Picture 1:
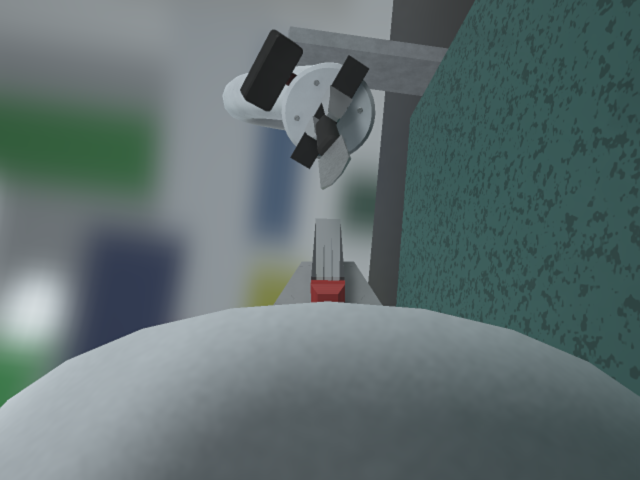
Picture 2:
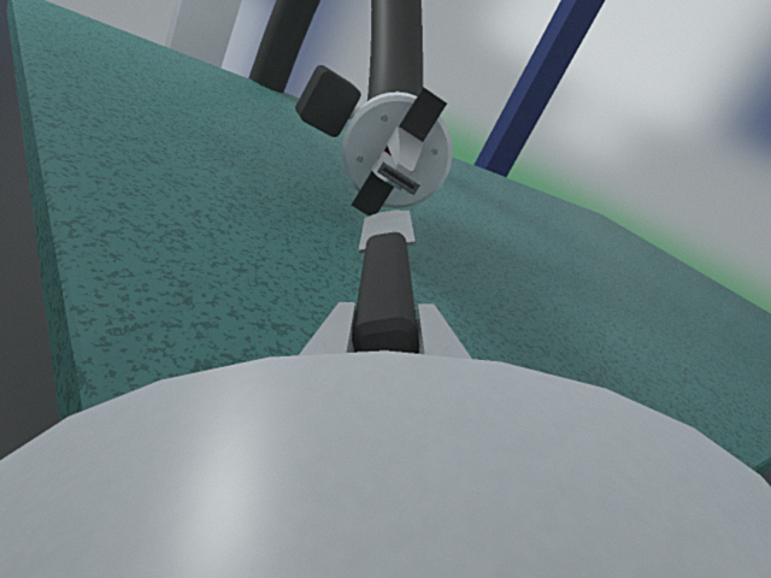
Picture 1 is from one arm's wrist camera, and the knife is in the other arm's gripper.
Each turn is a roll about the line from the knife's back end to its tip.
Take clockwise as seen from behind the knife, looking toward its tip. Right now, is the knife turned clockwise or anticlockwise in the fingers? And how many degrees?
11 deg anticlockwise

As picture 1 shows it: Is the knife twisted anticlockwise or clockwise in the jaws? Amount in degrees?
11 deg clockwise

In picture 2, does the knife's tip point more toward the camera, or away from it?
away
